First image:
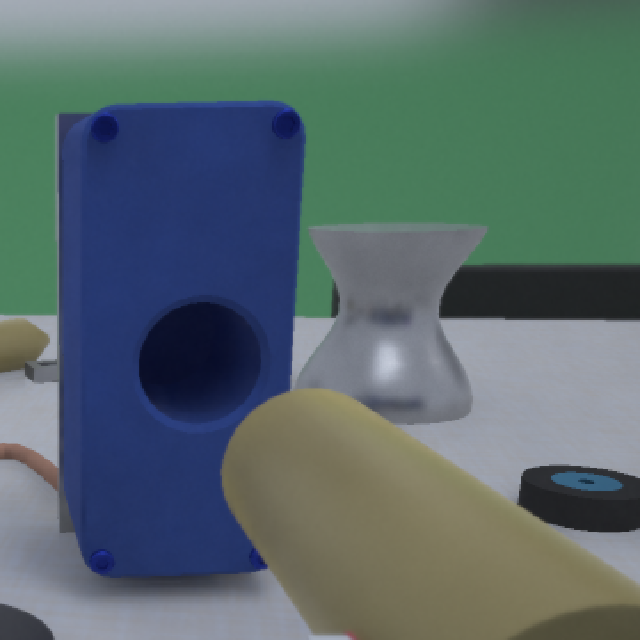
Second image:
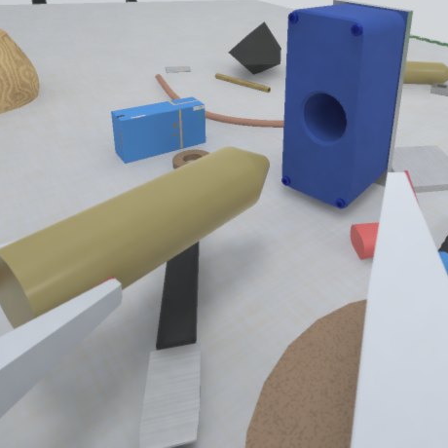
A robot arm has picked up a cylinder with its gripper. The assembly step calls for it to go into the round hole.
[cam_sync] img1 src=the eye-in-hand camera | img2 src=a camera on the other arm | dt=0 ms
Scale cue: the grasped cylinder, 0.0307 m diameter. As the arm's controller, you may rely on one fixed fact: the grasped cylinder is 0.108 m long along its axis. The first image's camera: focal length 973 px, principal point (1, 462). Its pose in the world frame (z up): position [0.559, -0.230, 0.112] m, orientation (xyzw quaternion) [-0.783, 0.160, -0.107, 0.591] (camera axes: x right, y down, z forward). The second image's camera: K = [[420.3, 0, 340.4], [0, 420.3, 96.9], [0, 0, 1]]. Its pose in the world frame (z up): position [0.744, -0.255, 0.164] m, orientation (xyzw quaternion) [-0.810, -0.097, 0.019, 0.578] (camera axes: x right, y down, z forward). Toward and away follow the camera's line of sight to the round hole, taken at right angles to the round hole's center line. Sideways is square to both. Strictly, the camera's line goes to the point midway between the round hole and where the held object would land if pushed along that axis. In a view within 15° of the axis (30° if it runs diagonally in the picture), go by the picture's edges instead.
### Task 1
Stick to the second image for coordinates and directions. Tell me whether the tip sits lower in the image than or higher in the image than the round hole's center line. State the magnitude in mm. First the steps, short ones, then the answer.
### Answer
Tip at (263, 162), round hole at (322, 118)
Gap along the axis ≈ 57.6 mm
Pushed straight in, it lands at (326, 127)
Its miss has a component of 9.5 px down in the image
Scale that way ≈ 1.63 px/mm
Offset = 9.5 / 1.63 = 5.8 mm
Answer: 5.8 mm lower

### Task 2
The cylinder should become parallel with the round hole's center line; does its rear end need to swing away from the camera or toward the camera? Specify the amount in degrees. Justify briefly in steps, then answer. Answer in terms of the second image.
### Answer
If it were straight, the cylinder would be seen about 48° from end-on
It's seen about 49° from end-on
Its rear end leans 49 - 48 = 1° away from the camera, so its tip points toward the camera
Answer: 1 deg toward

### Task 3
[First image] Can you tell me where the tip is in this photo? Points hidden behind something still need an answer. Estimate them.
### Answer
(278, 443)

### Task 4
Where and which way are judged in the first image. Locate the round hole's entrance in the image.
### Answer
(201, 365)

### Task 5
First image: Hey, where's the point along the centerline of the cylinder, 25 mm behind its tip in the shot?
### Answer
(316, 481)

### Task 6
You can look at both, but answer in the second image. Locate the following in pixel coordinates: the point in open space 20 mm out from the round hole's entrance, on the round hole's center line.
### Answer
(303, 128)

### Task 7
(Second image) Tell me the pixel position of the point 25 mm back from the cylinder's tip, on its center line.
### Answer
(225, 183)

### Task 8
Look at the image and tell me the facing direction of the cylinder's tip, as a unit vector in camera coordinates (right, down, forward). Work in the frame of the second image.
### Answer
[0.54, -0.25, 0.81]

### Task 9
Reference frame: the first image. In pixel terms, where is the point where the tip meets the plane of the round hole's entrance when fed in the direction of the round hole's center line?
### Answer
(211, 385)
